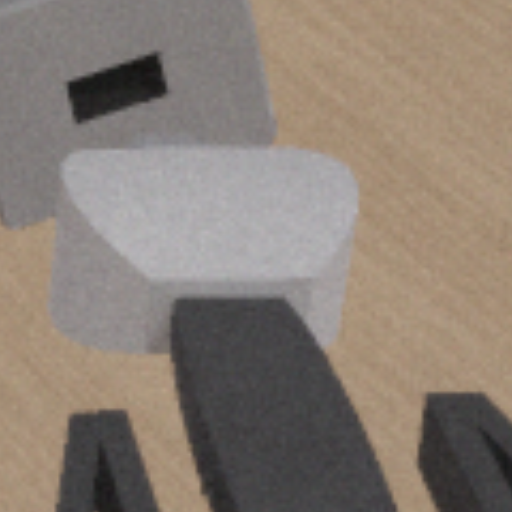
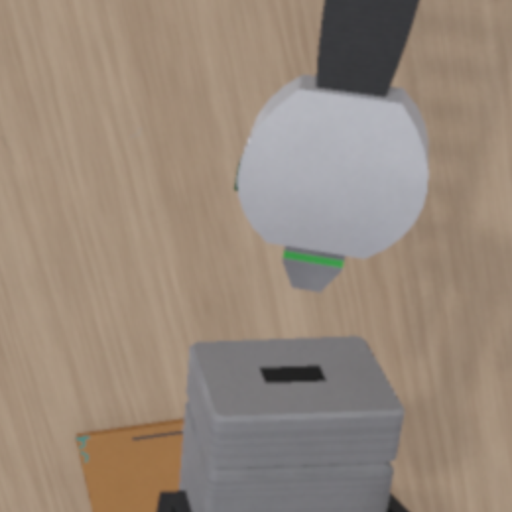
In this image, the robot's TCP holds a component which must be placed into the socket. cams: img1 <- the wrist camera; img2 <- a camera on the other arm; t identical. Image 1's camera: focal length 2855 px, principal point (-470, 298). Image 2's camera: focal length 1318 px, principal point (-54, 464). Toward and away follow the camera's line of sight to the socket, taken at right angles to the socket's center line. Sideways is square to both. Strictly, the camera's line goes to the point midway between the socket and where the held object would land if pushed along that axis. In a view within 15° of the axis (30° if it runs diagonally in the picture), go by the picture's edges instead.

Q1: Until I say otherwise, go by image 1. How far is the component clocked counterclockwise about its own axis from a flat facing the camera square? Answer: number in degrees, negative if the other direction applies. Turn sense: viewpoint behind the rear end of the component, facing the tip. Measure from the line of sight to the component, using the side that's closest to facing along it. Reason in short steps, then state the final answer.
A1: Across its tip, its midline runs from (136, 144) to (182, 144)
Square to the camera, that would run from (137, 152) to (181, 135)
So it's rolled about 24° clockwise
So: -24

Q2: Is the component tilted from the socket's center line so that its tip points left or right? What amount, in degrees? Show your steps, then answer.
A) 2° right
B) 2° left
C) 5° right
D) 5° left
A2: Tip at (159, 144)
30 mm back along its center line: (269, 424)
If it were straight, that would be at (321, 404)
The difference has a component of 54.5 px left
At about 19.74 px/mm, that's 54.5 / 19.74 = 2.8 mm
Its rear end leans asin(2.8 / 30) = 5° that way, so its tip points right
So: C

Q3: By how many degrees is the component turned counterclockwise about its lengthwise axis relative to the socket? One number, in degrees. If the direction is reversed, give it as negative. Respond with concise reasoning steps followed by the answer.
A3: Across its tip, its midline runs from (136, 144) to (182, 144)
Matched to the socket, that would run from (137, 150) to (182, 137)
So it's rolled about 18° clockwise
So: -18

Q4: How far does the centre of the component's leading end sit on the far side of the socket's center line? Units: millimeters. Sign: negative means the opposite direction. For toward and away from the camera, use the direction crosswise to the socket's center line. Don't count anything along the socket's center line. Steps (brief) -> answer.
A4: Image 1: tip at (159, 144), socket at (117, 88)
Image 2: tip at (306, 287), socket at (292, 374)
Let g be the gap along the axis, d the offset away from image 1's camera, and s the offset to the right in image 1
s ≈ 0.4 mm
In image 1 it looks 4.2 mm out along the axis: 0.51 g + 0.86 d = 4.2
In image 2 it looks 8.5 mm out along the axis: 0.87 g + 0.42 d - 0.25 s = 8.5
Solving: g = 10.5 mm, d = -1.4 mm
So: -1.4
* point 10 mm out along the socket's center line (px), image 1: (160, 158)
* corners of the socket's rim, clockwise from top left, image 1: (64, 82), (158, 51), (169, 94), (75, 125)
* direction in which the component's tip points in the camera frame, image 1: [0.00, -0.53, 0.85]
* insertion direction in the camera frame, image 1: [-0.09, -0.49, 0.86]
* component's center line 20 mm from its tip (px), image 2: (352, 83)
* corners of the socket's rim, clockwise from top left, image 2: (259, 367), (319, 365), (327, 381), (265, 383)
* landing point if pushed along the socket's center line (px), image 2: (295, 380)
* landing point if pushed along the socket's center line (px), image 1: (113, 70)
